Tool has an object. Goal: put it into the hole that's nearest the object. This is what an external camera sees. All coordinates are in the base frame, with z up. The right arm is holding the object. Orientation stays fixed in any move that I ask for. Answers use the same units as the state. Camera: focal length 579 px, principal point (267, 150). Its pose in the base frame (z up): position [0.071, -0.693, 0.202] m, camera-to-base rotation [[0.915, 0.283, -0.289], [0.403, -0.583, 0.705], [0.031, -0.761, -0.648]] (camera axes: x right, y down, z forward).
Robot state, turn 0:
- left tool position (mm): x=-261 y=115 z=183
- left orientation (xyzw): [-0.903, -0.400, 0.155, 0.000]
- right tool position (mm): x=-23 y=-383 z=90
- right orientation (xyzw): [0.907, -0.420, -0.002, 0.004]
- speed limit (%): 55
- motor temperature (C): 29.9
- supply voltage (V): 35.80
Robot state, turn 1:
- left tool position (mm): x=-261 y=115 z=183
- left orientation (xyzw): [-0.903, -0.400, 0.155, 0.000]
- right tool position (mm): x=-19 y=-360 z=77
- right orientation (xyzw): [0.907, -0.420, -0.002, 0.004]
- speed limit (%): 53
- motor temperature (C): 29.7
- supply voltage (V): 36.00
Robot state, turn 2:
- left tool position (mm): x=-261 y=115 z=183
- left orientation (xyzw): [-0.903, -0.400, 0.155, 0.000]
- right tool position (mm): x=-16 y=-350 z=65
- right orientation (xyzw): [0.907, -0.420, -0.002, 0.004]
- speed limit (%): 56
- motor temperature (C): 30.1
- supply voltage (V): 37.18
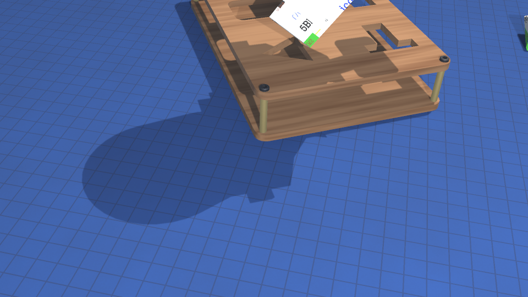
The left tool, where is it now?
x=-261 y=115 z=183
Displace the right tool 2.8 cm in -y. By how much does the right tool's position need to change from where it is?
x=0 y=-28 z=0
